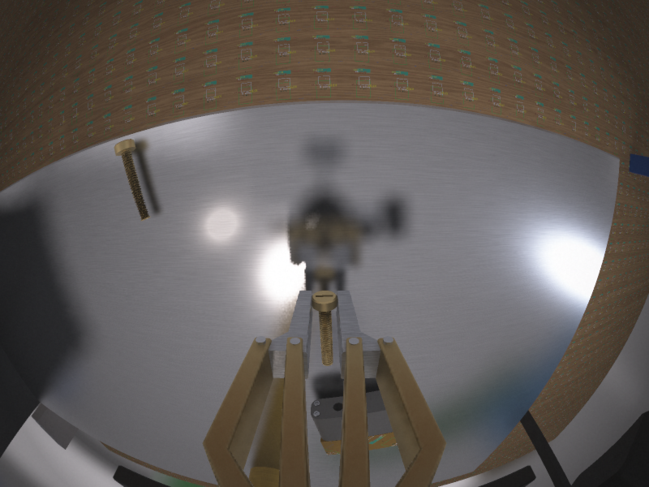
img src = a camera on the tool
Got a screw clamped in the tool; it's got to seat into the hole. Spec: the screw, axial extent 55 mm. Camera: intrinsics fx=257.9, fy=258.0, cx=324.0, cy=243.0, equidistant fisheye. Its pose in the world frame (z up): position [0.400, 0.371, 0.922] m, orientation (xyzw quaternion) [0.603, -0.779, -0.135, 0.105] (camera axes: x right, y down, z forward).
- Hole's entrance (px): (338, 406)
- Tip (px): (327, 362)
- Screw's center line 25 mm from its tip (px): (326, 335)
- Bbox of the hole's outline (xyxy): [333, 402, 343, 410]
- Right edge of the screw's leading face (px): (333, 361)
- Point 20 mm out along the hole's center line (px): (334, 394)
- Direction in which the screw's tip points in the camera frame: [0.04, 0.95, 0.31]
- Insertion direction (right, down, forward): [0.19, 0.93, 0.33]
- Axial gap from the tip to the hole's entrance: 61.8 mm
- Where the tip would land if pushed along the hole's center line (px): (340, 408)

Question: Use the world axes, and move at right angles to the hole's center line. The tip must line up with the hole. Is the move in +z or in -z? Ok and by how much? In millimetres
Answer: 2.5 mm -z

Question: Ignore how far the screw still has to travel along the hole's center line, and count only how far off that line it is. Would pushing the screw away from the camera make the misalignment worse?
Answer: No

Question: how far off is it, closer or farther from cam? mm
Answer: closer, 2.9 mm

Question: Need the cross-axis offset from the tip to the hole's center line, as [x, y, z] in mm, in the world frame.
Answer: [0.1, 2.0, -2.5]

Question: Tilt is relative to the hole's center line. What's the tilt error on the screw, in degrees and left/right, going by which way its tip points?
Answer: 8° left

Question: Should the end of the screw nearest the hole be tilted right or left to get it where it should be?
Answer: right

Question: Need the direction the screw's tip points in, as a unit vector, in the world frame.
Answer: [-0.98, 0.21, 0.03]

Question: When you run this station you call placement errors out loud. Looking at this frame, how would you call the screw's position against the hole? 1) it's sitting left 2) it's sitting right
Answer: 2
